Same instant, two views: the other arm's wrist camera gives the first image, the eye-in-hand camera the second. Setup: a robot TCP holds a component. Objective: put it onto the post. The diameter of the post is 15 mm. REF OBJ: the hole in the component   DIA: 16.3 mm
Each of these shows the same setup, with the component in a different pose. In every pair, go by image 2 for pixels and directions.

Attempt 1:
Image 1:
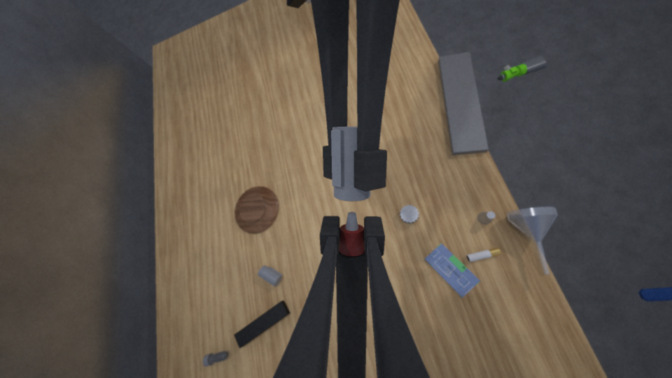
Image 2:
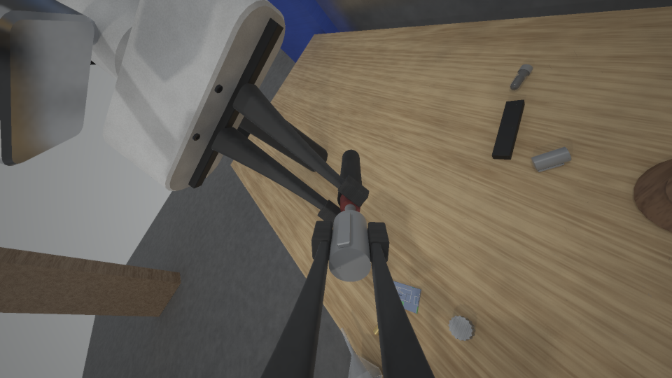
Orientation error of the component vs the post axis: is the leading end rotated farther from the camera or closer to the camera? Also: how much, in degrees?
0.0°
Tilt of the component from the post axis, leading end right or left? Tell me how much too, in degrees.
0.0°
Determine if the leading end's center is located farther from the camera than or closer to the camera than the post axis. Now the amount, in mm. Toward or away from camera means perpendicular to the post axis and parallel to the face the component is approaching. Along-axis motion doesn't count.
0 mm
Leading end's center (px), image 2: (350, 224)
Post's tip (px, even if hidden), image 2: (350, 215)
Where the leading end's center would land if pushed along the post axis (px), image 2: (350, 215)
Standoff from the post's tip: 10 mm

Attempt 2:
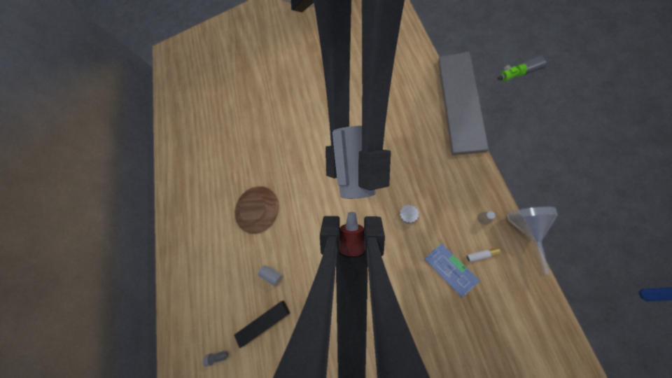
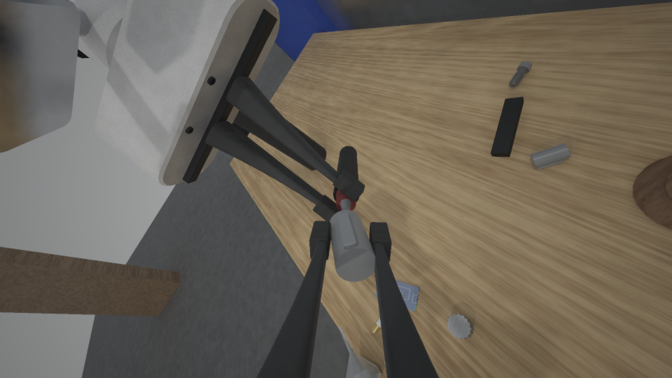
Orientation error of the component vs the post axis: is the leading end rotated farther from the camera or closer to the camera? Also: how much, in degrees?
0.1° farther
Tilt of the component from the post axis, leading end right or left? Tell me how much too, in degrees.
9.4° left
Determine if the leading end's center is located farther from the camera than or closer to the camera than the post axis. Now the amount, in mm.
4 mm farther
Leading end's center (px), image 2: (345, 224)
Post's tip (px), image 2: (345, 210)
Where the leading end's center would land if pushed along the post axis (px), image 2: (345, 216)
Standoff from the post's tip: 10 mm

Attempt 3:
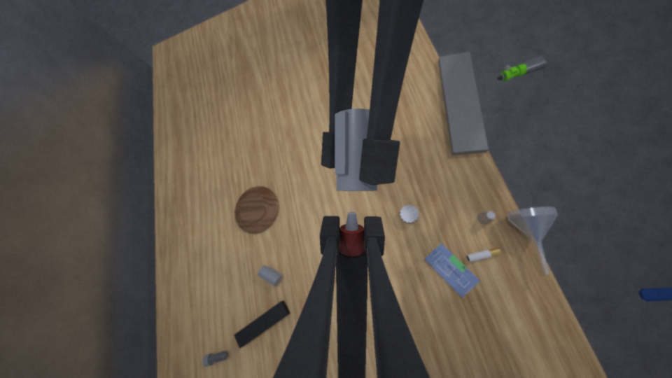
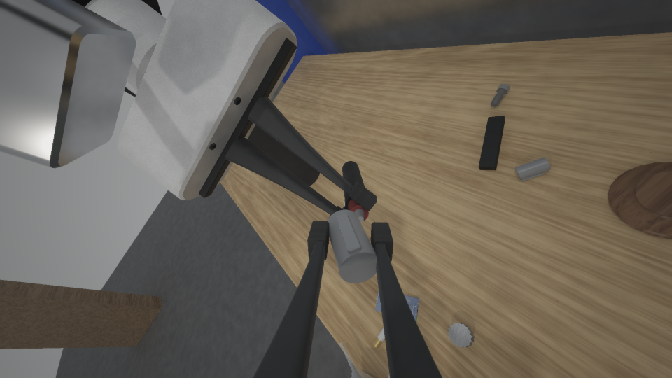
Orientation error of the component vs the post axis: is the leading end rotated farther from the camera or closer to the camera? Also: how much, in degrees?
10.0° closer
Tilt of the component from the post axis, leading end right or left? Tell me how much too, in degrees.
10.4° left
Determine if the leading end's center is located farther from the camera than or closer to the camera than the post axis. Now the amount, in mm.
8 mm closer
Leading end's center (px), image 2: (342, 223)
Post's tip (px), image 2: (360, 219)
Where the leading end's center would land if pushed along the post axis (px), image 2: (342, 211)
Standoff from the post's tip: 17 mm

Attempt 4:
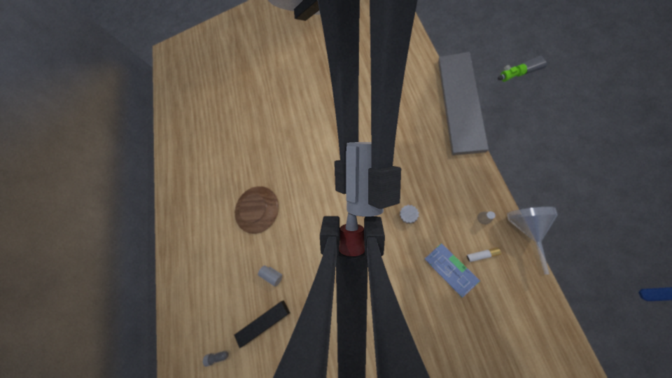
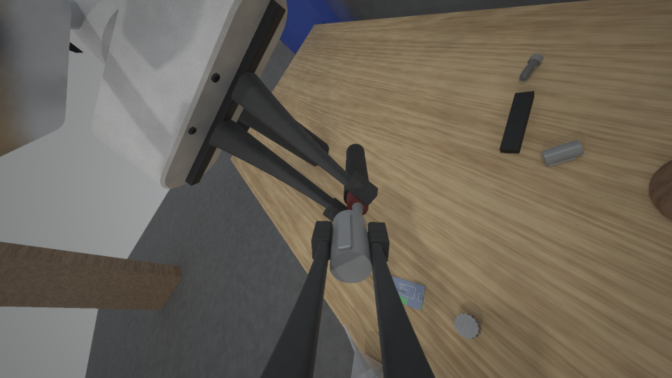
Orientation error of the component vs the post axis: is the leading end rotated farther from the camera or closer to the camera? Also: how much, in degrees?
1.6° closer
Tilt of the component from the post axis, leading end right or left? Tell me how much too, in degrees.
1.4° left
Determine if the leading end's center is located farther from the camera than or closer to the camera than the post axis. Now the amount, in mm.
5 mm farther
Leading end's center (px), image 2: (349, 223)
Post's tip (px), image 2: (358, 214)
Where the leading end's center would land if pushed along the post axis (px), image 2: (349, 221)
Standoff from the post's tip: 2 mm
